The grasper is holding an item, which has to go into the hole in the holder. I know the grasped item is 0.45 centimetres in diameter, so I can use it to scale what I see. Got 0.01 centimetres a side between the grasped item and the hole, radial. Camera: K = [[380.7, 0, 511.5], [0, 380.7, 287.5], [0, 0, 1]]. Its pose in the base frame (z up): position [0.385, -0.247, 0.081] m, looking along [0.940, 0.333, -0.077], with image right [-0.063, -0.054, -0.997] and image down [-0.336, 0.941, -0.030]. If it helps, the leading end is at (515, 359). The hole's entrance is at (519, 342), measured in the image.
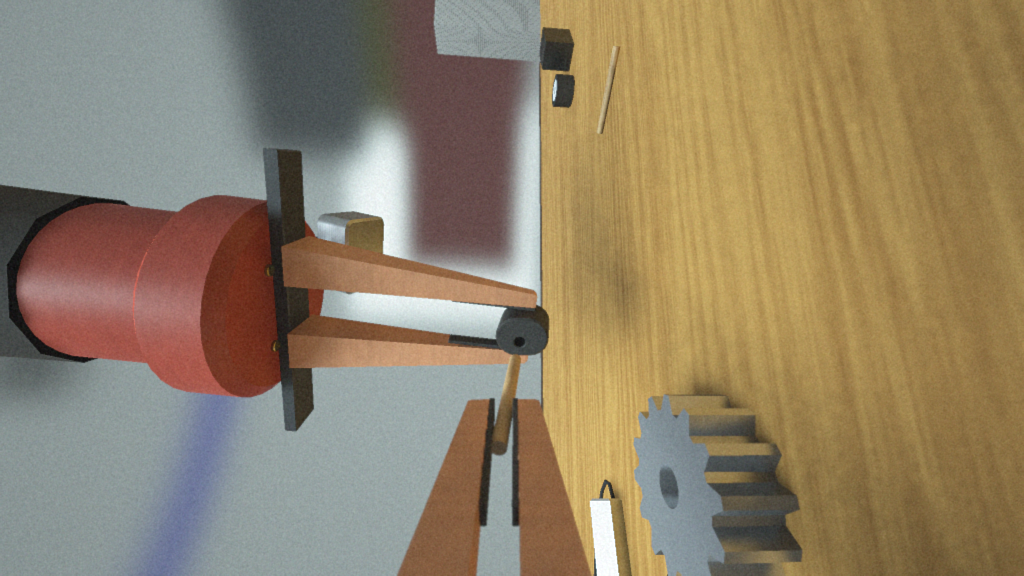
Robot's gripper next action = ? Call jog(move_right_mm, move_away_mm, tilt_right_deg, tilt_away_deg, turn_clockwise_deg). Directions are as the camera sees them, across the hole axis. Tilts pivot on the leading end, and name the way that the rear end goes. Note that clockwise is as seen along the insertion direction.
jog(0.2, 1.3, -1, 4, 0)

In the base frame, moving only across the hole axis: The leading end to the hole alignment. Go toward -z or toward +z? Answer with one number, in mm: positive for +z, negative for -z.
-0.1

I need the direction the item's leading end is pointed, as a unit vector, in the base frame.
[0.98, 0.07, -0.16]

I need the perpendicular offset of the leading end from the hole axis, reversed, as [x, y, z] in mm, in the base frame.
[0.0, 1.3, -0.1]

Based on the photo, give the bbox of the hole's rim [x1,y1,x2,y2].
[514, 337, 525, 347]

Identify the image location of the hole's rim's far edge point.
(518, 347)

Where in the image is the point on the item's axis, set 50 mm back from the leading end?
(499, 444)

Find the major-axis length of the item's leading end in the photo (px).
12 px

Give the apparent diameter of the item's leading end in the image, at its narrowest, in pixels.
10 px

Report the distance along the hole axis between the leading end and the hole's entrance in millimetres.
16.9 mm

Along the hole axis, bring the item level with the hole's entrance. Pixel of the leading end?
(519, 339)
